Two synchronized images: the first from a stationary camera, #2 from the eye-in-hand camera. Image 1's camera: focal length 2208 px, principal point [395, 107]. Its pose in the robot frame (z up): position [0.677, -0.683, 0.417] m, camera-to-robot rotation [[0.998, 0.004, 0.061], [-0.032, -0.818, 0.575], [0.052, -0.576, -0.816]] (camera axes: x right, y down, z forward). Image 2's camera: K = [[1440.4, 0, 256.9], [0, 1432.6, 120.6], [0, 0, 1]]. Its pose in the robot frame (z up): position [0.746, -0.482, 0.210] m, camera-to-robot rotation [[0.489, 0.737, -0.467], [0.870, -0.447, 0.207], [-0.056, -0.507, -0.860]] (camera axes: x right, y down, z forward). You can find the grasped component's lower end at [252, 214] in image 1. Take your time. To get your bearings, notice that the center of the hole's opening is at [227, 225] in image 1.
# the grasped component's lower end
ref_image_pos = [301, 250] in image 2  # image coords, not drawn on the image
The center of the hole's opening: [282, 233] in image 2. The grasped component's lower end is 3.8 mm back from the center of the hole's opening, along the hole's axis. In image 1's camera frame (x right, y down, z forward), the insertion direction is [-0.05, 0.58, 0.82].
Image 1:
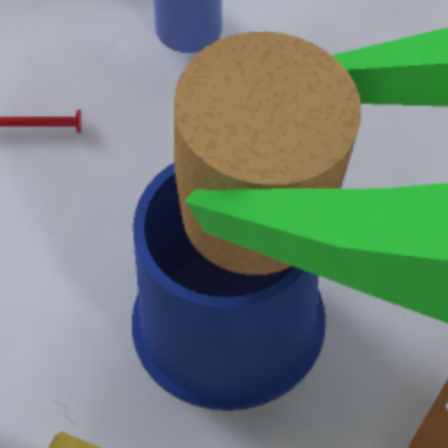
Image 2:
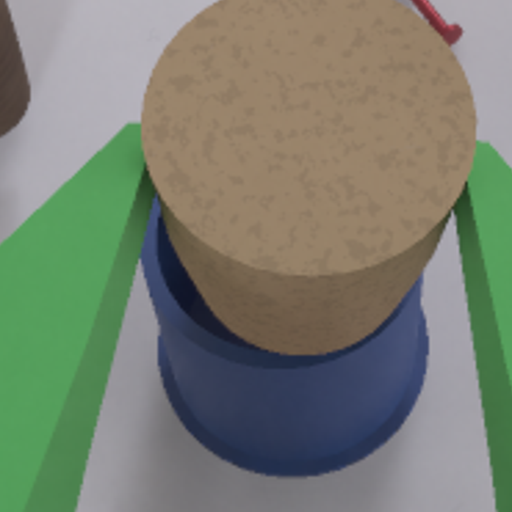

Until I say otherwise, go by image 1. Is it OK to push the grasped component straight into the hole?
Not yet. Swing the grasped component's back end 5 deg left, pivoting on its leading end. Shift the grasped component 5.1 mm left. Then push it straight in.
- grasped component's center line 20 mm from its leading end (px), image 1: [260, 158]
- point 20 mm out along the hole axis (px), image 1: [226, 170]
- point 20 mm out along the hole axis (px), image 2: [275, 160]
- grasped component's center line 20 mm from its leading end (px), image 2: [304, 186]
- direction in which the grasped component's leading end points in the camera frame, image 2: [0.01, 0.45, 0.89]
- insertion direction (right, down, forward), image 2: [0.06, 0.51, 0.86]
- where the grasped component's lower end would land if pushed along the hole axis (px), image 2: [302, 263]
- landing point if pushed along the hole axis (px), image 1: [252, 225]
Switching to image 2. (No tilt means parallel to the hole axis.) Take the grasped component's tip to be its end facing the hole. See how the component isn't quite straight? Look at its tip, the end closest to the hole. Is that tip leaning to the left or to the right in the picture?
Left
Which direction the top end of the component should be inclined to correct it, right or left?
It should be inclined to the left.
